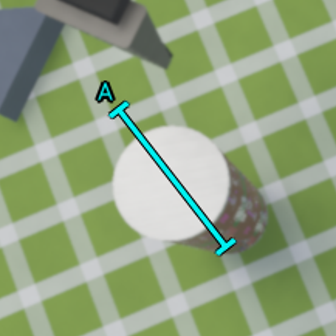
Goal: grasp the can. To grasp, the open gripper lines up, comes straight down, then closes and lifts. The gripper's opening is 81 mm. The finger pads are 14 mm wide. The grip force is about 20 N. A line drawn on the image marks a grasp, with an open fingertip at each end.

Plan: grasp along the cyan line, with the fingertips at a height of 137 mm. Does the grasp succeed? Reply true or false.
false
